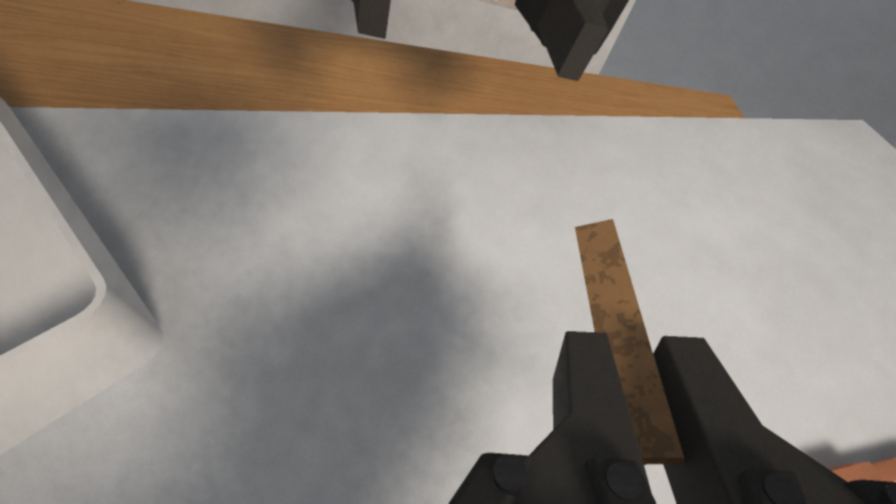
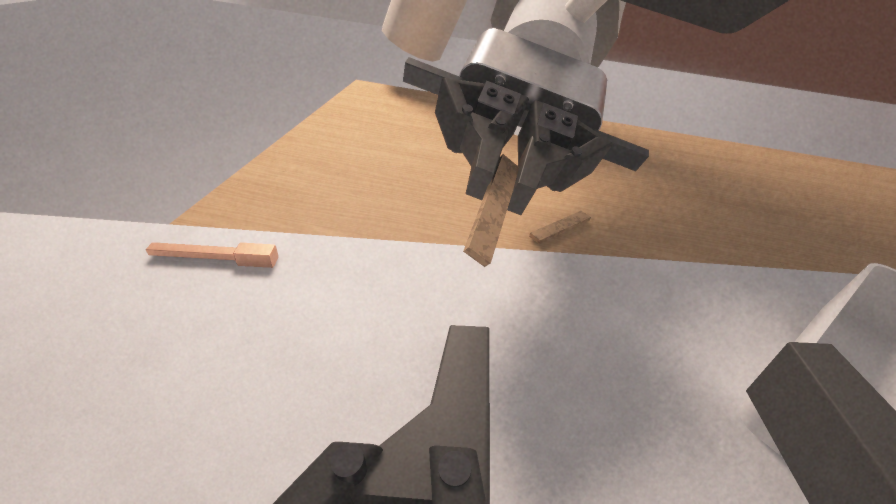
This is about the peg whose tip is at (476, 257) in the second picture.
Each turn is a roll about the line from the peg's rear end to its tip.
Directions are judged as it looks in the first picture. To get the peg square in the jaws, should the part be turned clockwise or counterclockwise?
Clockwise
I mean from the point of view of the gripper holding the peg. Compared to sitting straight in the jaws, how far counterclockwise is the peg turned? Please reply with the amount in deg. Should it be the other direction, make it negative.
21
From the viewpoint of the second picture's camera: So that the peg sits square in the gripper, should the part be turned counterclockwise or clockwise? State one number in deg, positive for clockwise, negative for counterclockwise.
-21
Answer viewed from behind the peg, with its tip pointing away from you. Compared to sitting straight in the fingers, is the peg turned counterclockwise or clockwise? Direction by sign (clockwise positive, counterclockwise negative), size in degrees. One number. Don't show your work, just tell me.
-21
